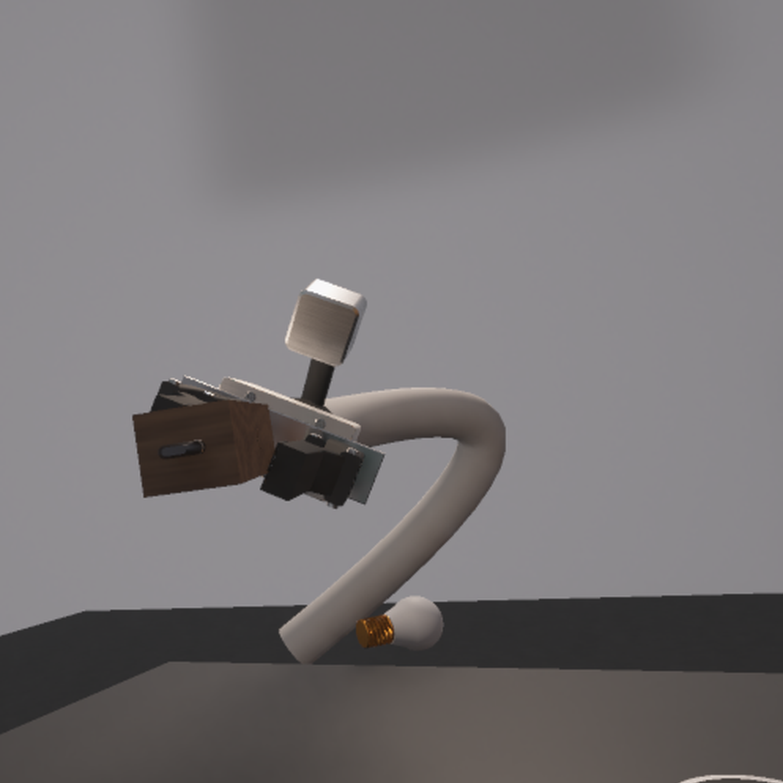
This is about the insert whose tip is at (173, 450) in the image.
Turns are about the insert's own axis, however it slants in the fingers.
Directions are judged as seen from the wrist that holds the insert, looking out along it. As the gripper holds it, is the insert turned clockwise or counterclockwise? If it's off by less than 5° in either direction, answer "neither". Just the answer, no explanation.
Clockwise
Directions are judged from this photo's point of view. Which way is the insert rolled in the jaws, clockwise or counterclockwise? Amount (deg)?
29.7° counterclockwise
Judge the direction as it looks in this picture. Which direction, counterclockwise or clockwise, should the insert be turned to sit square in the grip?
Clockwise
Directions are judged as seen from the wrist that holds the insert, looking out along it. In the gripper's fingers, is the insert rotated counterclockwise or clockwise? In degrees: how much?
29.7° clockwise
